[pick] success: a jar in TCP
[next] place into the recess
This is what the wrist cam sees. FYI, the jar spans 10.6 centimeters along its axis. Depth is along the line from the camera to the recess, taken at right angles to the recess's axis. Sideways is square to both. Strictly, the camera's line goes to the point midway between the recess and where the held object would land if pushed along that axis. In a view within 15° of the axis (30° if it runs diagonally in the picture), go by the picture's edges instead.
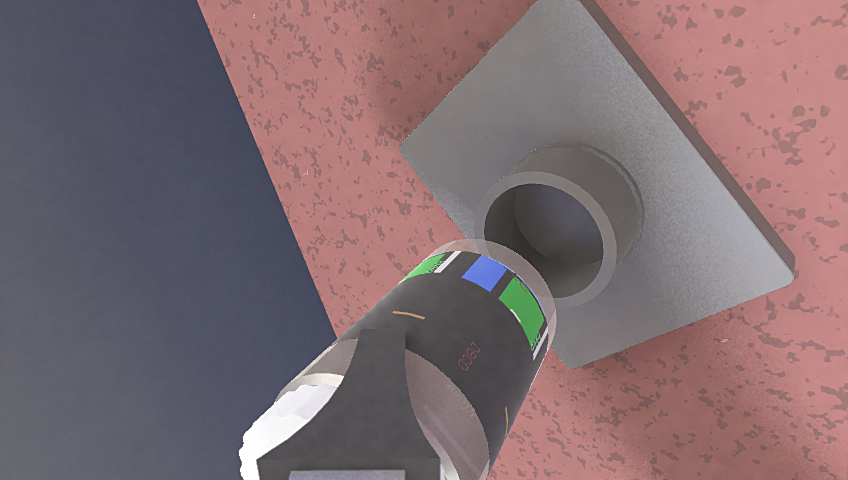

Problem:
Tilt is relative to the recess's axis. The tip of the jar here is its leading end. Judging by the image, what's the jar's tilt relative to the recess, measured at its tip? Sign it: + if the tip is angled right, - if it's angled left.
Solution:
-3.4°
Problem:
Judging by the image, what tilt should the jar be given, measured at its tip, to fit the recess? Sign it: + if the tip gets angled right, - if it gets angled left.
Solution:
3.4°
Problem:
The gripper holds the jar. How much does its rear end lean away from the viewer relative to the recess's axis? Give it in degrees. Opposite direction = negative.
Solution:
-6.8
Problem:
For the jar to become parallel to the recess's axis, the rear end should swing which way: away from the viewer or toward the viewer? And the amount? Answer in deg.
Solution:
6.8° away
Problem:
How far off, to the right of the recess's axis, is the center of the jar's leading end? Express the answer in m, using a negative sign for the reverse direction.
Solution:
0.0005
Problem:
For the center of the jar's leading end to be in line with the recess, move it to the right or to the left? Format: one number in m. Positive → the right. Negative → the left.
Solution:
-0.0005
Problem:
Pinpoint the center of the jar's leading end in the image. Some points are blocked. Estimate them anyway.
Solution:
(483, 305)
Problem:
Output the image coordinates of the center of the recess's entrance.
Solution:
(540, 243)
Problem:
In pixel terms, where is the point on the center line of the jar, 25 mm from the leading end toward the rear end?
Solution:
(459, 338)
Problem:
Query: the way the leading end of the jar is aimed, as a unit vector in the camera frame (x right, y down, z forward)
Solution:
[0.44, -0.37, 0.82]
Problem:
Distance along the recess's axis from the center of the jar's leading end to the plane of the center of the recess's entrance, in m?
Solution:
0.0602 m
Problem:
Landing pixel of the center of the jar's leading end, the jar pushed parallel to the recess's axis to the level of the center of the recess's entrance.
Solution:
(541, 243)
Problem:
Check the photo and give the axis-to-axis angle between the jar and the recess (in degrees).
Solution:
7.6
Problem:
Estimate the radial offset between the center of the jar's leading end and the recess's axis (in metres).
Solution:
0.0006
